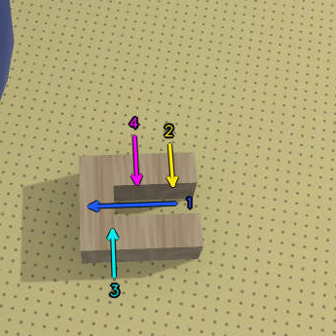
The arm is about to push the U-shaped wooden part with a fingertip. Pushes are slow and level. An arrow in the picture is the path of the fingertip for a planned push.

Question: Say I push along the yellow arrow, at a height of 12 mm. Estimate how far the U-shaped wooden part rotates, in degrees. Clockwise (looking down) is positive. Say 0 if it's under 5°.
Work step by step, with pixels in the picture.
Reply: The push goes from [169, 144] to [173, 185].
In the picture, it goes mostly down.
The center of mass is at [133, 207].
The push's line passes right of the center of mass.
Pushing down, right of the center of mass, turns it clockwise.
Answer: 22
